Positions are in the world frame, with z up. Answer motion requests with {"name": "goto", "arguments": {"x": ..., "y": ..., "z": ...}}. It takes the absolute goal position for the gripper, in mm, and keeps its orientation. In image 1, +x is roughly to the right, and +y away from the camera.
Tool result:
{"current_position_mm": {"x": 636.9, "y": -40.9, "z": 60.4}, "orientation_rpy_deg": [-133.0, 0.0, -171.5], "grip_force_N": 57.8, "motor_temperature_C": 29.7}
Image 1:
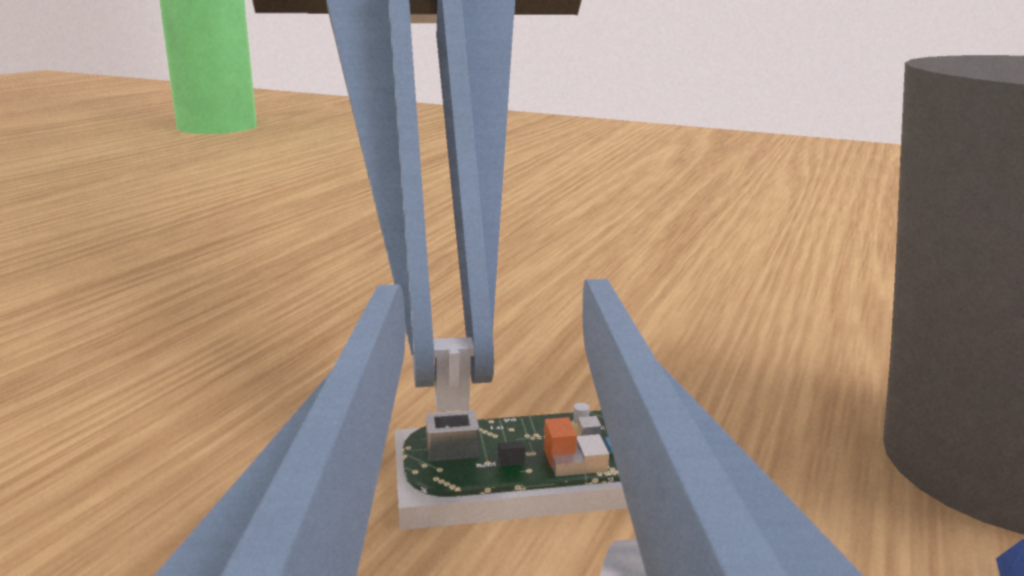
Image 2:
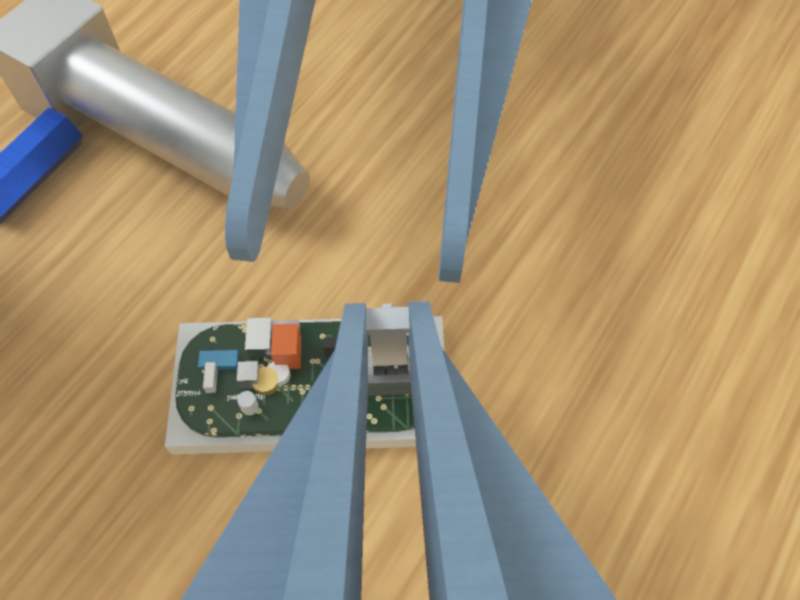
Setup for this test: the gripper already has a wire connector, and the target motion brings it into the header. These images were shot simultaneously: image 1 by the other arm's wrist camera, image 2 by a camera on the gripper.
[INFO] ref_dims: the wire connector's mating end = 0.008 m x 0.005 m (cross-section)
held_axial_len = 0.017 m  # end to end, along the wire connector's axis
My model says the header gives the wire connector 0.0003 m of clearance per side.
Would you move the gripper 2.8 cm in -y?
{"name": "goto", "arguments": {"x": 636.9, "y": -68.9, "z": 60.4}}

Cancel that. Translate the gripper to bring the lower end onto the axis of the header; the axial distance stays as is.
{"name": "goto", "arguments": {"x": 636.8, "y": -40.9, "z": 60.4}}
